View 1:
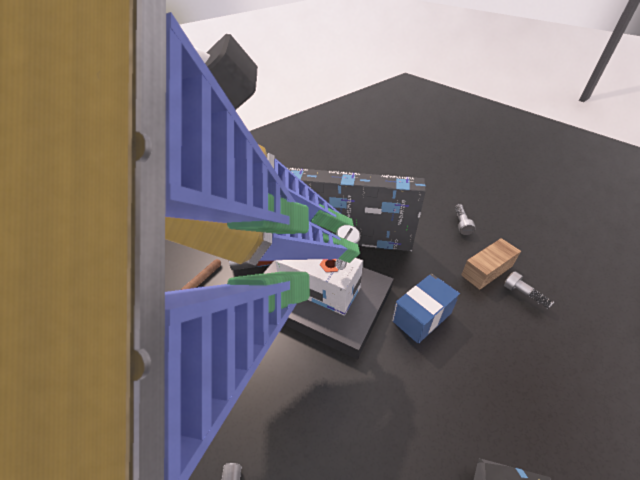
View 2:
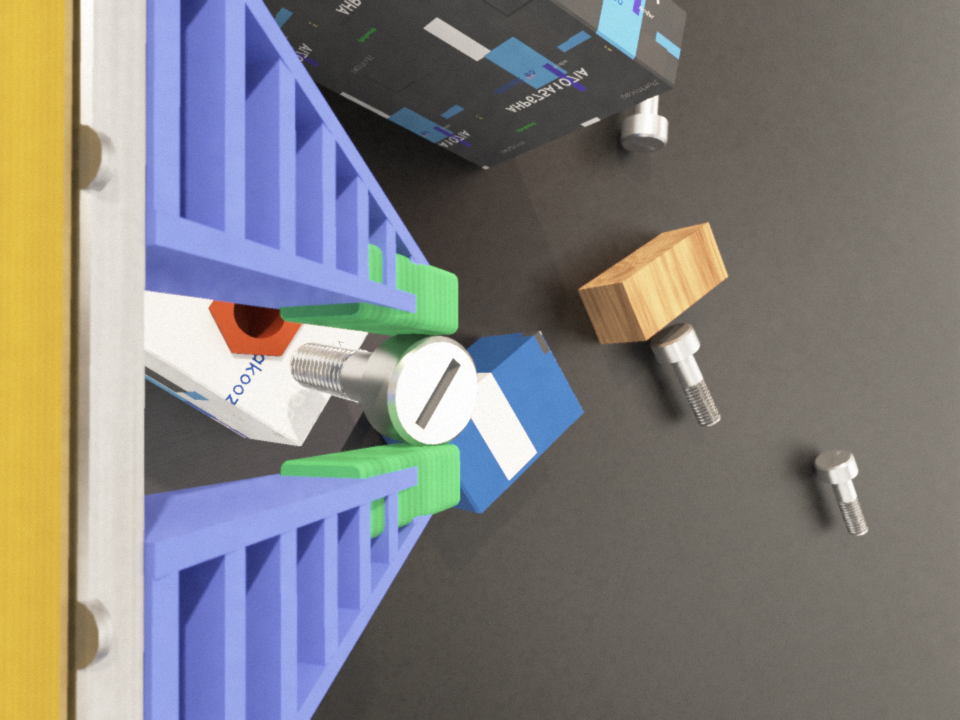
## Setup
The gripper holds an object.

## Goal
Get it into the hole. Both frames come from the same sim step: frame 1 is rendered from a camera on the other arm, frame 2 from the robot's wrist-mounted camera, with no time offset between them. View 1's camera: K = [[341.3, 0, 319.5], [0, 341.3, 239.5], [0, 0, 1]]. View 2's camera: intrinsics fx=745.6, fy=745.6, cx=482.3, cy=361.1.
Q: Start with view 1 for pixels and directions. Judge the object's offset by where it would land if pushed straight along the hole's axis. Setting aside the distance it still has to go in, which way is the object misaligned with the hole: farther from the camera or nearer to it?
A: Nearer
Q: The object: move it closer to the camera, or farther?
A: Farther
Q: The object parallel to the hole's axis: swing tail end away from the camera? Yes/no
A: yes
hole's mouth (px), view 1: x=330, y=263
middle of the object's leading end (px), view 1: x=340, y=265
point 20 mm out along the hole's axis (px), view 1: x=330, y=248
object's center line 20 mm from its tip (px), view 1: x=343, y=252
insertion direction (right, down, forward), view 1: [0.03, 0.71, 0.70]
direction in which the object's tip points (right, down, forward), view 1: [-0.09, 0.62, 0.78]
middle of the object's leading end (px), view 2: x=309, y=365
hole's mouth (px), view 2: x=260, y=312
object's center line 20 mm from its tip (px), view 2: x=359, y=376
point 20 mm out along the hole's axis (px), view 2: x=293, y=303
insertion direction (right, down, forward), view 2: [-0.57, 0.04, 0.82]
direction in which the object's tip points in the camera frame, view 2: [-0.65, -0.10, 0.75]
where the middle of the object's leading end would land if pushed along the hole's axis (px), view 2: x=293, y=366
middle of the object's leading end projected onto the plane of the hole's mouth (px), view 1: x=340, y=272
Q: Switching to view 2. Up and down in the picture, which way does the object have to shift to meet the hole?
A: Up
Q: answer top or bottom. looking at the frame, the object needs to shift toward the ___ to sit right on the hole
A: top
